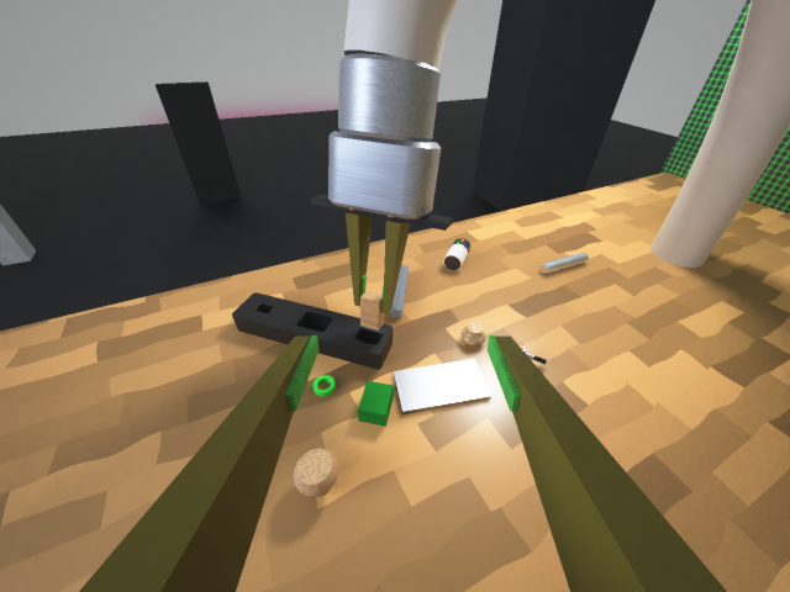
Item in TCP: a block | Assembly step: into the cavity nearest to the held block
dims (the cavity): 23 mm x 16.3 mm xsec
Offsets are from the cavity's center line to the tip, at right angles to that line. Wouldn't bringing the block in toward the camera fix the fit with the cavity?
Yes
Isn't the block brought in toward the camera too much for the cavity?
No
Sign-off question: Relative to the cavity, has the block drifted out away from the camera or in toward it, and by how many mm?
Out away from the camera, 6.5 mm
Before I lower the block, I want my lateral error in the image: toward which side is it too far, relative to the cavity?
The right.
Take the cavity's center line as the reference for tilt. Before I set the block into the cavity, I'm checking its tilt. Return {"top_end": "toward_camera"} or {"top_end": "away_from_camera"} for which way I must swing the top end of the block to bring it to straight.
{"top_end": "toward_camera"}
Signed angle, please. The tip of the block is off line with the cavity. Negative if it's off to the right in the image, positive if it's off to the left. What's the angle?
3°
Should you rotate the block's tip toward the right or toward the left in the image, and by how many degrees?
Toward the right, 3°
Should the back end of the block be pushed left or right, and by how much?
Left, 3°
